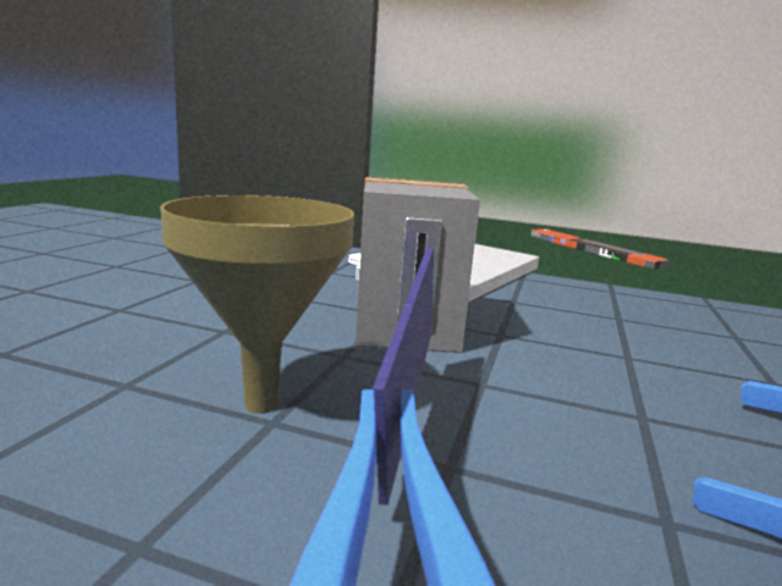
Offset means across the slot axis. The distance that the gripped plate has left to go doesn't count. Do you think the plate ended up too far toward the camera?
No
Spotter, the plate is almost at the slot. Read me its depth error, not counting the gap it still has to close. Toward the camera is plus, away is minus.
-1.3 mm
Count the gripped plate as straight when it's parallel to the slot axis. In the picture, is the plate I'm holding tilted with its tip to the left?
No
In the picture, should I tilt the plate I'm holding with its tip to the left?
Yes
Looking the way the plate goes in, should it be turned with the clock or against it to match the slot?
With it
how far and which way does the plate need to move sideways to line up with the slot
2.8 mm left
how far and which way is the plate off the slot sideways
2.8 mm right
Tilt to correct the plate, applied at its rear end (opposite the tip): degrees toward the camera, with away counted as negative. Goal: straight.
4°
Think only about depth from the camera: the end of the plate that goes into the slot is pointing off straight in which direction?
Toward the camera
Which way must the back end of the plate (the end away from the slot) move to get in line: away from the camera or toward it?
Toward it
